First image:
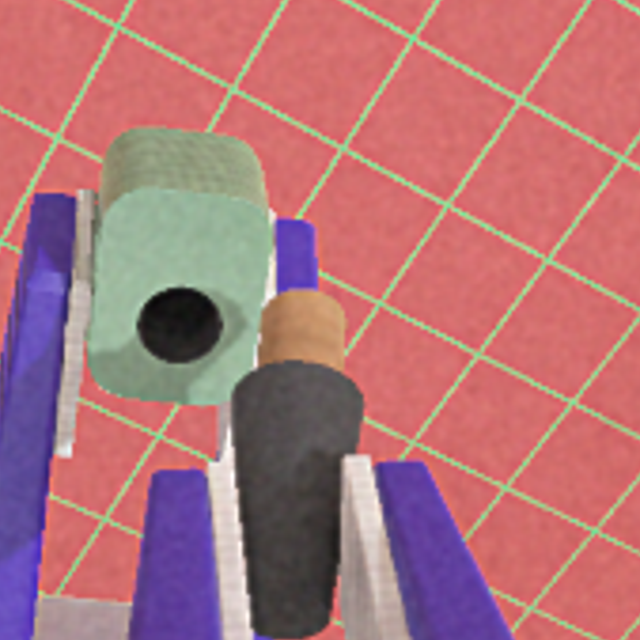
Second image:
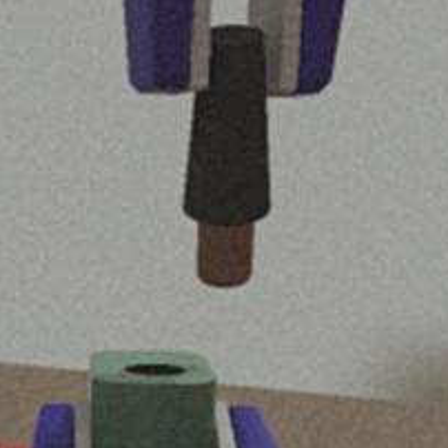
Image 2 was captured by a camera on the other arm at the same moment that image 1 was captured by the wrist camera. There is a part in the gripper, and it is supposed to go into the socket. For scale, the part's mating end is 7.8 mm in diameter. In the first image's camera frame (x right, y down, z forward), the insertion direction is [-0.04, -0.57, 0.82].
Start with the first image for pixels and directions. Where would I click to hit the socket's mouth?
(179, 325)
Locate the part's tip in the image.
(303, 316)
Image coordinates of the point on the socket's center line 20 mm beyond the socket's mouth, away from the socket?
(186, 428)
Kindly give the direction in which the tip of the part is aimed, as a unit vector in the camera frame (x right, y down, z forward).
[0.08, -0.83, 0.55]
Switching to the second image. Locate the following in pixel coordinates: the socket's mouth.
(154, 369)
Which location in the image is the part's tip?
(224, 275)
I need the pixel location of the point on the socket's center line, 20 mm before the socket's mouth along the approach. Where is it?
(159, 217)
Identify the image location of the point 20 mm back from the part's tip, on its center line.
(229, 135)
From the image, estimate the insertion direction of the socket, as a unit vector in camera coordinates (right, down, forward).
[-0.02, 0.95, 0.30]
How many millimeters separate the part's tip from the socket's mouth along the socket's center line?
11.8 mm
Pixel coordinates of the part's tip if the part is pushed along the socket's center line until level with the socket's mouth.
(220, 358)
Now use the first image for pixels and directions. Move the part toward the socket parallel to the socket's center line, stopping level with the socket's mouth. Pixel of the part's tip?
(292, 261)
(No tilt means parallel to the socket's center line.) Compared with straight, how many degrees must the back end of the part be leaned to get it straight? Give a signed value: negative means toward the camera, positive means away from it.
-21°
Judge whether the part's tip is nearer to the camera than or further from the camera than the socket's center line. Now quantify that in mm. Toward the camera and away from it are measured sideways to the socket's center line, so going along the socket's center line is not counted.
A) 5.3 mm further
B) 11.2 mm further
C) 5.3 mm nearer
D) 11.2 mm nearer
C
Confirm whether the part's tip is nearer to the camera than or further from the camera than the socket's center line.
nearer
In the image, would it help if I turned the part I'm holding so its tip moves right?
No
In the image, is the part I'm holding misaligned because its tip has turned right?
Yes
